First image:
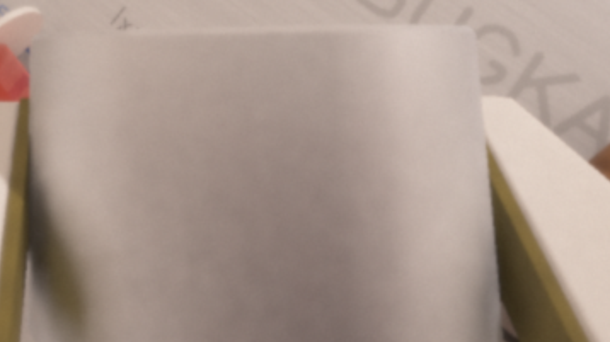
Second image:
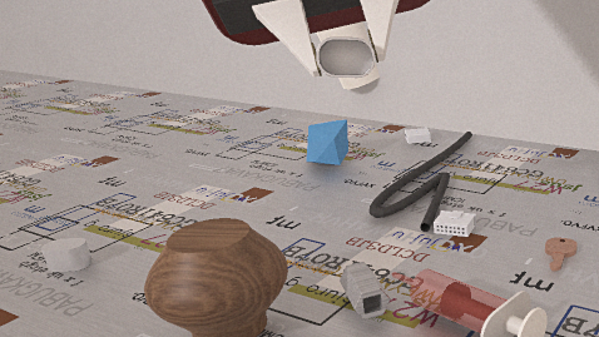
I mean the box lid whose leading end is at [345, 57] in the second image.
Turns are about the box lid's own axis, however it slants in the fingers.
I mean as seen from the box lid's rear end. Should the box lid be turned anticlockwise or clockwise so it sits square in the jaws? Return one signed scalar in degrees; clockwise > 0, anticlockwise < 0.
+15
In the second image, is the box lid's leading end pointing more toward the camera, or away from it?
toward
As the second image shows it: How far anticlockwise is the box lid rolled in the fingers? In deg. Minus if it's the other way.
-15
